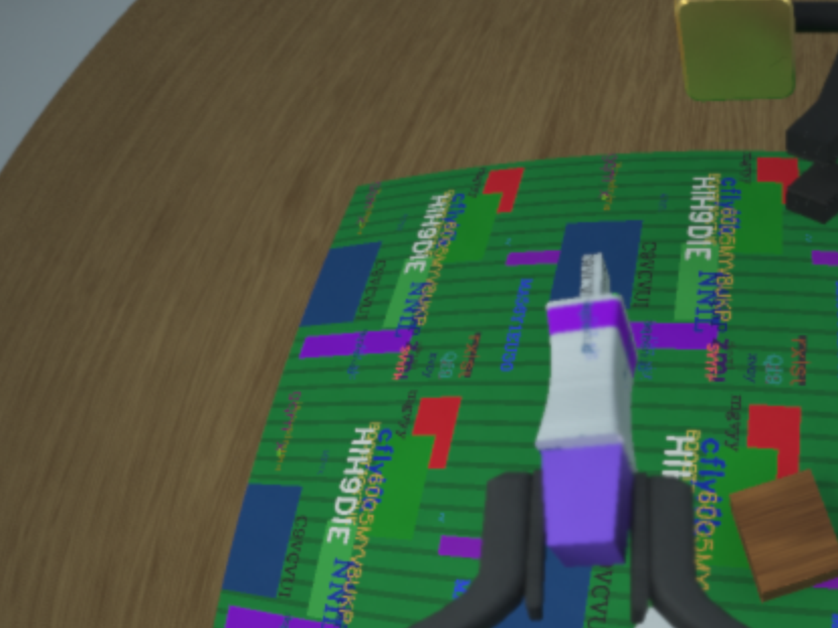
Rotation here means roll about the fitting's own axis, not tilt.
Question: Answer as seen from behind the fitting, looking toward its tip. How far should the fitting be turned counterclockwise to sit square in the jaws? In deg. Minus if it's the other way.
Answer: -14
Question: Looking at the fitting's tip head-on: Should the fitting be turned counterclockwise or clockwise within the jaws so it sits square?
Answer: Counterclockwise
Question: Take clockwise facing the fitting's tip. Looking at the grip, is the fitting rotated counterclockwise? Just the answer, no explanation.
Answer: No
